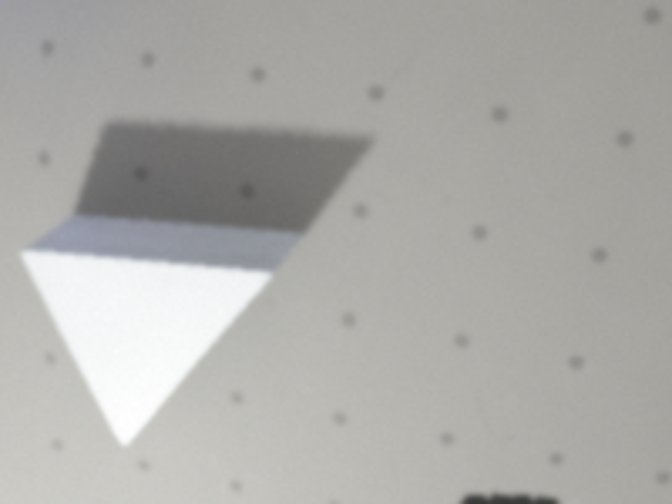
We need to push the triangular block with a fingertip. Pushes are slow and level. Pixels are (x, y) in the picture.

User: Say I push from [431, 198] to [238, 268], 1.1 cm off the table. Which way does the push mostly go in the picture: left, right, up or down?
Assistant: left

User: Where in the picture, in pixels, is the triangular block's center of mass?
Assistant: [155, 304]

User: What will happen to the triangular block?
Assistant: It slides along with almost no turn.
